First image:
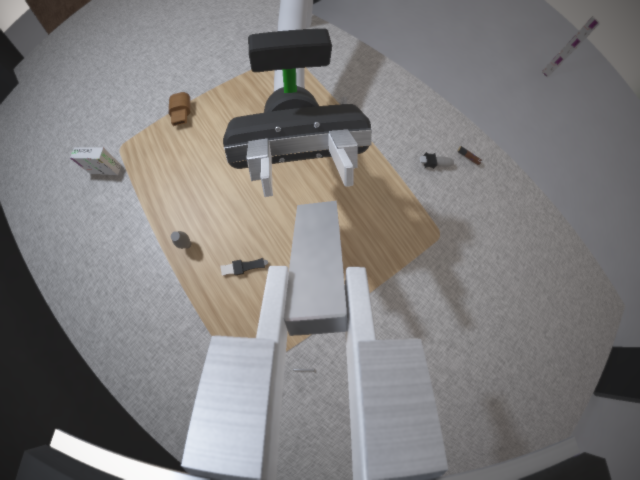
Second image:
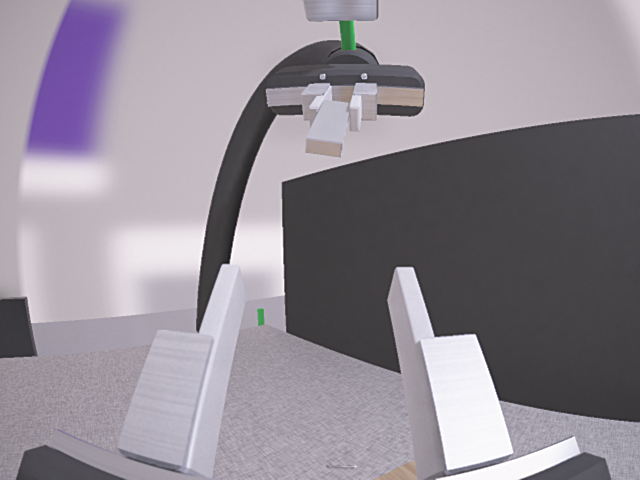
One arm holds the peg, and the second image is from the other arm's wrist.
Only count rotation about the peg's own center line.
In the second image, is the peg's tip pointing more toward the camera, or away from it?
Toward
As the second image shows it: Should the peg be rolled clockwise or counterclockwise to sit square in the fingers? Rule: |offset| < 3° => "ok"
Counterclockwise
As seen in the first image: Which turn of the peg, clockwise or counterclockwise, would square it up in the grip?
Clockwise
